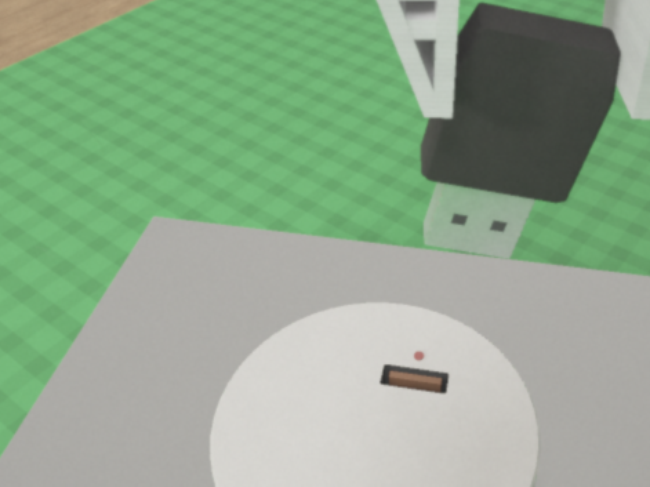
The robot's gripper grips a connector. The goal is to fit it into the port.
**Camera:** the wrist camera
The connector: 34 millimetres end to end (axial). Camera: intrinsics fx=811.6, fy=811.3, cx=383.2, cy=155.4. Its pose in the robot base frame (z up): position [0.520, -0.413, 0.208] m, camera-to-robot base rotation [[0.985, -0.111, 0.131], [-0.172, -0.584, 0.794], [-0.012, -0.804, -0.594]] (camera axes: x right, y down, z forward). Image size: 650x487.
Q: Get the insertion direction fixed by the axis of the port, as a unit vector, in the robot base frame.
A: [0.00, 0.00, -1.00]

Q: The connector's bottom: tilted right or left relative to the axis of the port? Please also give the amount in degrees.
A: Left, 13°

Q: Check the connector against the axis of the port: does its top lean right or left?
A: Right

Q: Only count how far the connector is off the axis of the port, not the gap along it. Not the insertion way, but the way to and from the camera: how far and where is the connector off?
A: 12.6 mm too close to the camera

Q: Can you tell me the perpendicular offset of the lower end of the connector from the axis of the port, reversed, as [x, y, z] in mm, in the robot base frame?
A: [-3.8, 14.0, 0.0]

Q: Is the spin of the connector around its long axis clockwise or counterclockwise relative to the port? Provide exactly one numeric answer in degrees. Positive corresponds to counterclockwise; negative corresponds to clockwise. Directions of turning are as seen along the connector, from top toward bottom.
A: +10

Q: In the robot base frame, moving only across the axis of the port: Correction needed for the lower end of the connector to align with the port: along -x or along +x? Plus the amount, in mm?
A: -x, 3.8 mm

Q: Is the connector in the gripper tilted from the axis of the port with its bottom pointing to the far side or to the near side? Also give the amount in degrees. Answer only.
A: Far side, 1°

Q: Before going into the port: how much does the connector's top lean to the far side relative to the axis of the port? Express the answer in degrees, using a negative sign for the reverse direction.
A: -1

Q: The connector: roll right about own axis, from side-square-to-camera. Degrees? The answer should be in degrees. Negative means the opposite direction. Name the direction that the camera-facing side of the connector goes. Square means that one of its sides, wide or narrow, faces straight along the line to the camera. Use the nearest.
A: +18

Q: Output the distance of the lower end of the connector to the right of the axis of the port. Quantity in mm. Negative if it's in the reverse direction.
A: +7.2
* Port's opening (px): (414, 378)
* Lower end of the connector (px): (466, 241)
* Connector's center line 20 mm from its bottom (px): (510, 126)
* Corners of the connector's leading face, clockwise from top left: (423, 222), (506, 236), (510, 260), (423, 245)
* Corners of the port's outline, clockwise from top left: (383, 363), (449, 373), (446, 394), (378, 384)
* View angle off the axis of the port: 38°
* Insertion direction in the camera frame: [0.01, 0.80, 0.59]
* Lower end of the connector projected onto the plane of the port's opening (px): (453, 441)
